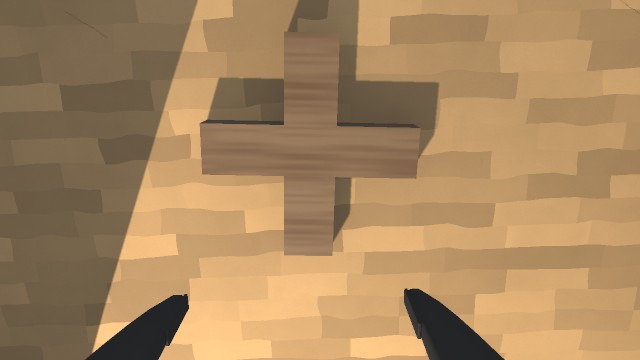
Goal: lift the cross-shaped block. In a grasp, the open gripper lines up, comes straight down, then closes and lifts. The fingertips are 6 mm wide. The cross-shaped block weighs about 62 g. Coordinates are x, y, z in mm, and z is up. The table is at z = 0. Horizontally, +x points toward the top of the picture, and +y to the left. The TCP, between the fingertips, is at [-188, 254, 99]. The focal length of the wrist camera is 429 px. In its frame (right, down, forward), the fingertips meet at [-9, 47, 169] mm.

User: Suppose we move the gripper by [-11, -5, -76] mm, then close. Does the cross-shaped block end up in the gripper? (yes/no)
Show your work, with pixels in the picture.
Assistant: Open fingertips: [236, 249] and [385, 245]
Their height above the table: 23 mm
Way in: clear.
Between the pads: nothing. They close 7 mm short of it.
Answer: no
